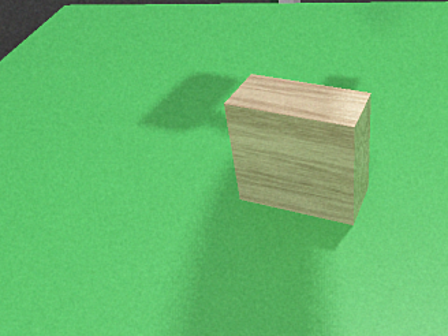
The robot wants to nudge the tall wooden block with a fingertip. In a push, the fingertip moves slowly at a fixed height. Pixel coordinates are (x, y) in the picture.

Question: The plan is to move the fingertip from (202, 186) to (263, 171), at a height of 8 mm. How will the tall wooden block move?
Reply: It slides, and turns clockwise by about 10° (seen from above).
